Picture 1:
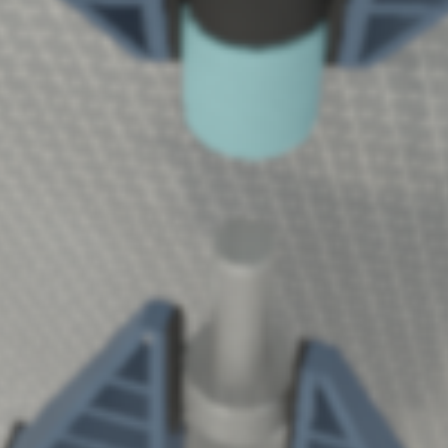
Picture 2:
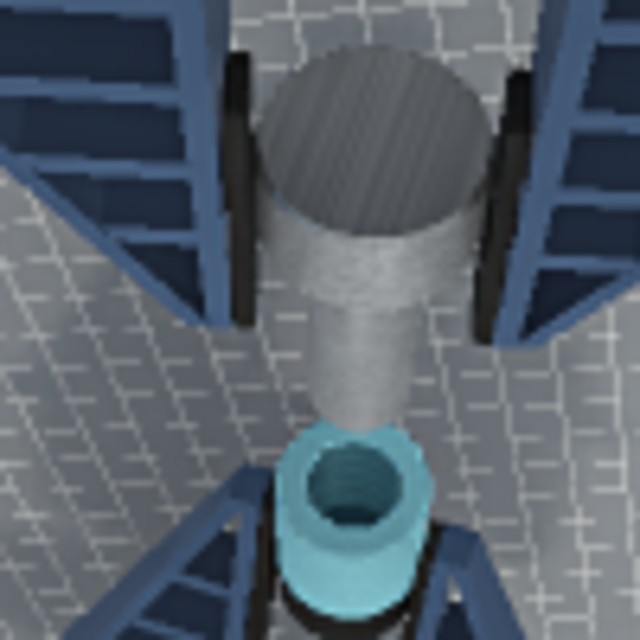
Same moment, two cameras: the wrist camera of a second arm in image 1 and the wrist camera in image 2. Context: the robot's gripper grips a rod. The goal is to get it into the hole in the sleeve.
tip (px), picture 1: (244, 242)
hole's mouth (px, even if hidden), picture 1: (251, 108)
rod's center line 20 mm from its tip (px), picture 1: (241, 321)
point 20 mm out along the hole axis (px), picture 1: (247, 206)
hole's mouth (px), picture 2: (353, 483)
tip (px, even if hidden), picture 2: (358, 388)
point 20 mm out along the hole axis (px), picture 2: (359, 402)
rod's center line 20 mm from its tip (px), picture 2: (365, 284)
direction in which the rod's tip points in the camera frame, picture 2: [0.00, 0.50, 0.87]
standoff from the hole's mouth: 26.3 mm
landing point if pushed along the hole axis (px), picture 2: (351, 497)
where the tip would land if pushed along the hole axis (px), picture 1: (248, 118)
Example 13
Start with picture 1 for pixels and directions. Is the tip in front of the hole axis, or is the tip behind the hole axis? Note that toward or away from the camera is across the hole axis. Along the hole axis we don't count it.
in front
